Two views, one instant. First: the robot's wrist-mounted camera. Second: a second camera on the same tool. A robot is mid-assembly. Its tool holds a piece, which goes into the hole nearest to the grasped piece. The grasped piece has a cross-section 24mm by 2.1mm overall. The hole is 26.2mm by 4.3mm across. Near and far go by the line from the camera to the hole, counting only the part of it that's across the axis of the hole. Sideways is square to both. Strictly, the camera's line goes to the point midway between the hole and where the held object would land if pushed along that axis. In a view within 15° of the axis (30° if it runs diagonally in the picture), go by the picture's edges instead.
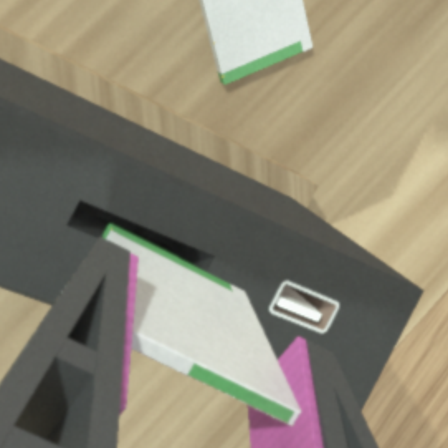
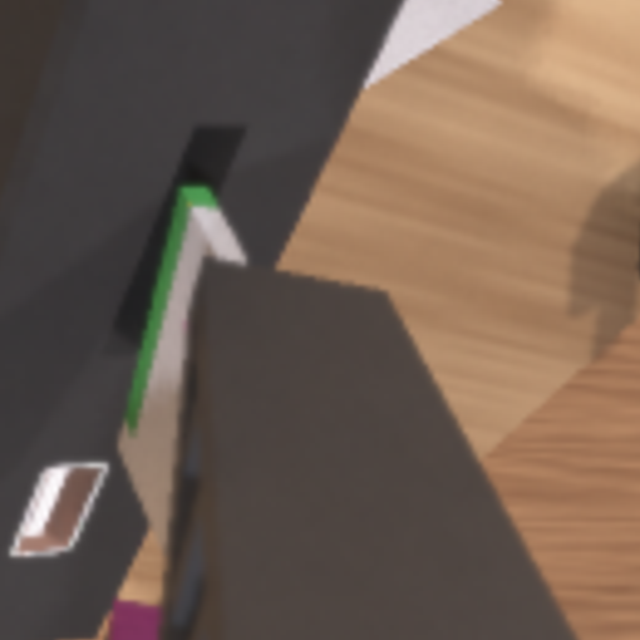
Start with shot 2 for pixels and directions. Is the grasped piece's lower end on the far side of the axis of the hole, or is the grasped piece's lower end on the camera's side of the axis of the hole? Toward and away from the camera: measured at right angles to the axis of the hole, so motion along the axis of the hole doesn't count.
far side

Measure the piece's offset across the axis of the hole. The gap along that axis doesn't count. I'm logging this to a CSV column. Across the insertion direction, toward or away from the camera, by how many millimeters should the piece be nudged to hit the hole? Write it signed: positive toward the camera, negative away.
3.8

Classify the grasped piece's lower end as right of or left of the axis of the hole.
left

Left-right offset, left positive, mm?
2.7 mm

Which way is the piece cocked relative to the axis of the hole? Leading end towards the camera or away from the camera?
away

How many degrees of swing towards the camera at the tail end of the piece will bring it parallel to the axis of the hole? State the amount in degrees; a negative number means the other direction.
-16.2
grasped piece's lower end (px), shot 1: x=174, y=263
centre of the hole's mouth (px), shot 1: x=143, y=241
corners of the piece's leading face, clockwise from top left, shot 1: x=109, y=222, x=244, y=290, x=237, y=302, x=102, y=234
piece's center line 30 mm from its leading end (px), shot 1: x=208, y=369
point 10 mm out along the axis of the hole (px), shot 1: x=169, y=270
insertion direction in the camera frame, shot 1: [-0.38, -0.19, 0.90]
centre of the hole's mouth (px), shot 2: x=170, y=247
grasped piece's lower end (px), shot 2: x=160, y=321
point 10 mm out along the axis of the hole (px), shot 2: x=211, y=350
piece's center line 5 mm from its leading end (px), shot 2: x=178, y=359
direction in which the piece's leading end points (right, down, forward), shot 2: [-0.30, -0.65, 0.70]
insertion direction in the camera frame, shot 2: [-0.32, -0.82, 0.48]
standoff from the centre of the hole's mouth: 3.4 mm
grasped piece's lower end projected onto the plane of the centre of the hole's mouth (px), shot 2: x=147, y=287
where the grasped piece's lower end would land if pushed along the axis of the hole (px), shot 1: x=165, y=253

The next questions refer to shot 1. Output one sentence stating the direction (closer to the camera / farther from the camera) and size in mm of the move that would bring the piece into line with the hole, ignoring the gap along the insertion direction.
Move it 4.5 mm closer to the camera.
